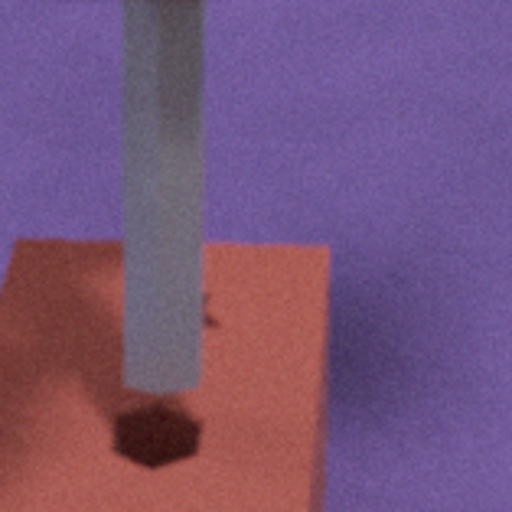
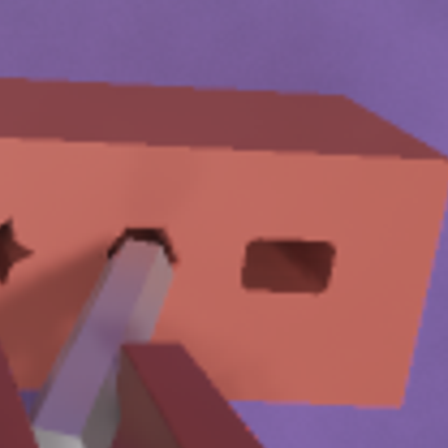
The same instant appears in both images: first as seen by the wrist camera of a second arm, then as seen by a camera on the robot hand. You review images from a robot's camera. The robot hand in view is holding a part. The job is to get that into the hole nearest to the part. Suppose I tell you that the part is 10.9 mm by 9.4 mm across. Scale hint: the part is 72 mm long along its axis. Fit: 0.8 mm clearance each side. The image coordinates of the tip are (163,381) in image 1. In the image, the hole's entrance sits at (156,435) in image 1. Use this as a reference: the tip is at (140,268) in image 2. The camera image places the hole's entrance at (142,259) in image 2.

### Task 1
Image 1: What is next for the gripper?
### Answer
Tilt the part's tail end 4° left and 23° to the near side, pivoting on its tip. Move the part 1 mm left and 2 mm to the near side. Then slide it straight in.
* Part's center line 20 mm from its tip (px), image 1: (164,225)
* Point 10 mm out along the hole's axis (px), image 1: (152,374)
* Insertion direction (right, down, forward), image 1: [0.04, 0.73, 0.68]
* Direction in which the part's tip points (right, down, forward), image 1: [0.00, 0.94, 0.35]
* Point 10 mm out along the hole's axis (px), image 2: (158,281)
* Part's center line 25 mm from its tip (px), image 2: (115,323)
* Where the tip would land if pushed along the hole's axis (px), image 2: (129,253)
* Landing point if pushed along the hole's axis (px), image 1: (166,423)

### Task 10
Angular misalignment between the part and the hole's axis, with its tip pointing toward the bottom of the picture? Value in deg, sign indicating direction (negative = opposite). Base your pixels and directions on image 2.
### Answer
1

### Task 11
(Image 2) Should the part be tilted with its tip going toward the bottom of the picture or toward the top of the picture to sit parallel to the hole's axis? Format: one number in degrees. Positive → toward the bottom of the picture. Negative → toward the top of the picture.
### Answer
-1
